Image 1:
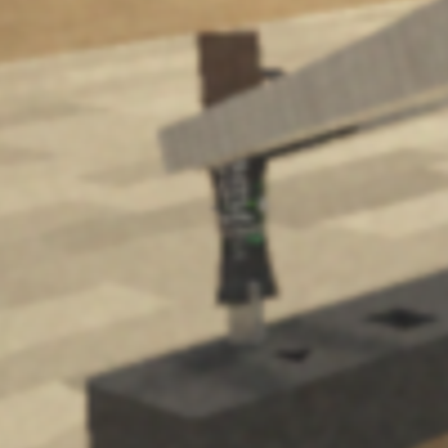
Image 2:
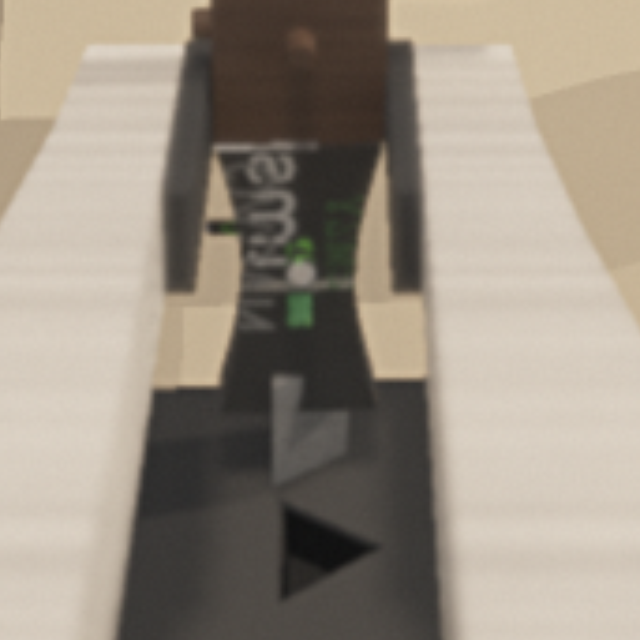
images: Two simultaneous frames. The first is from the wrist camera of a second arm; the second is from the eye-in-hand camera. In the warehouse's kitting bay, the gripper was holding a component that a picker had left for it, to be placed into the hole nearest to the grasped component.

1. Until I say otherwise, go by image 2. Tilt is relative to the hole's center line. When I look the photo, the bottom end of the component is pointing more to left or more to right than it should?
left
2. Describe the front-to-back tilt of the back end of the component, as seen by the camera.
Leaning away from the camera
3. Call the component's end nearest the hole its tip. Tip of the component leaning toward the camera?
Yes
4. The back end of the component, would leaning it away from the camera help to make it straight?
No
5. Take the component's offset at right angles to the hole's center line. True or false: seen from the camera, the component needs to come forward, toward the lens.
True
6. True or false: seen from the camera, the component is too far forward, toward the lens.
False
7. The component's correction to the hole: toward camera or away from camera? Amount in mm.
Toward camera, 7 mm.
